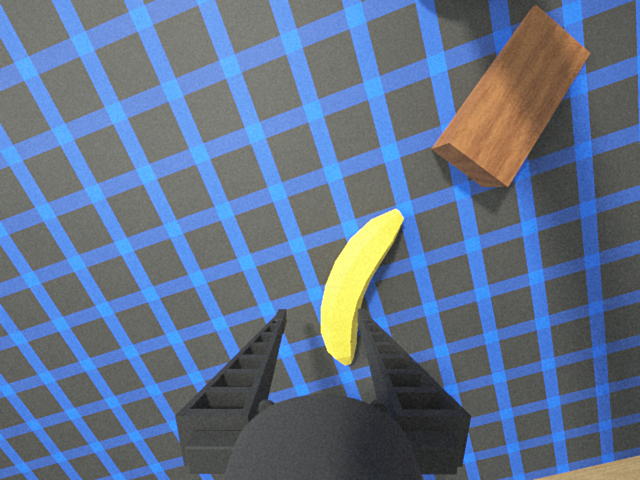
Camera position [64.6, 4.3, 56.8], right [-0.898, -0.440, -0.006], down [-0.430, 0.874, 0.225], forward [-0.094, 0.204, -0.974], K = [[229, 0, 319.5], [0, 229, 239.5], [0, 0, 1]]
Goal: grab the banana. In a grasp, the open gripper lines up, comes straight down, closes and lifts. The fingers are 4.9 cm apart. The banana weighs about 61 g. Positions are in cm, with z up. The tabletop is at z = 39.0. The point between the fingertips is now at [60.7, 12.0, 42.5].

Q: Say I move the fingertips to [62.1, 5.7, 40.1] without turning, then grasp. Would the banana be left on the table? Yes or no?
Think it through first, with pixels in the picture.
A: Open fingertips: [309, 221] and [376, 220]
Their height above the table: 1.1 cm
Way in: a finger hits the banana at [380, 229].
Answer: Yes
